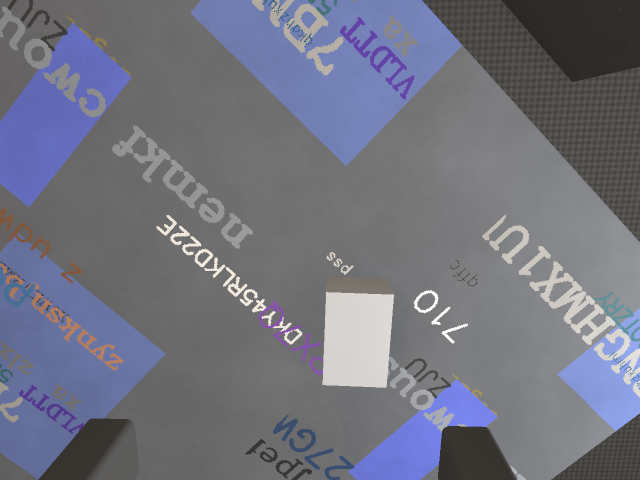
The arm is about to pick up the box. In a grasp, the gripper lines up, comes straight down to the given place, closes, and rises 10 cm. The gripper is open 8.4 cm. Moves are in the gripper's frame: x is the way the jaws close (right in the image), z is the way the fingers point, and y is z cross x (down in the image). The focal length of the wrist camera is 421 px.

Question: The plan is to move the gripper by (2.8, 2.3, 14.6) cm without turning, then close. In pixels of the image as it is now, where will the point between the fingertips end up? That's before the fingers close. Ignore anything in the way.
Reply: (354, 312)

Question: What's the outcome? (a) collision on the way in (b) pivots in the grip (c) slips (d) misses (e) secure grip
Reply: e

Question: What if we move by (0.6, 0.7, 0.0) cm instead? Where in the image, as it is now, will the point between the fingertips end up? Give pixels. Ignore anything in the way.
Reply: (310, 469)

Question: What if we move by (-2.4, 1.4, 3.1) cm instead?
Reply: (229, 419)

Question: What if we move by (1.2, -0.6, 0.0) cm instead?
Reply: (331, 431)

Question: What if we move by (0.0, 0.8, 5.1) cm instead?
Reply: (299, 372)

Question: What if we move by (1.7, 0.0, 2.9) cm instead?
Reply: (346, 389)

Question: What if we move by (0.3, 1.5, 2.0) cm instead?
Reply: (302, 446)
